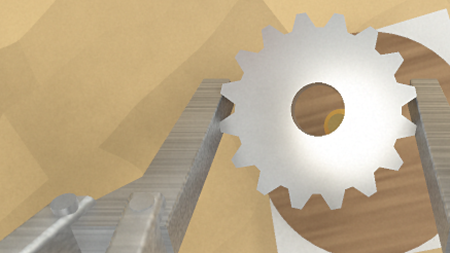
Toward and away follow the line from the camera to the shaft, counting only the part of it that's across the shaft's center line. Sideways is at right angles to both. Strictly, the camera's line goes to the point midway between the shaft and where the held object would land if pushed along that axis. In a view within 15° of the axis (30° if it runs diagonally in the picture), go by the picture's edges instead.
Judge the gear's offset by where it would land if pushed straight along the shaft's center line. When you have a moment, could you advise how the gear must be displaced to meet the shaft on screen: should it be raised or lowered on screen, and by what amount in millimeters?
Lowered, 1.1 mm

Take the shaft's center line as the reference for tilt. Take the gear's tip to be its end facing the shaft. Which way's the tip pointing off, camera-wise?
Away from the camera.

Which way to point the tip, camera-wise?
Toward the camera.

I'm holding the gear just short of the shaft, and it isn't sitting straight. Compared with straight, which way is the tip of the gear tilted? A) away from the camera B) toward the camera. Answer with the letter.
A
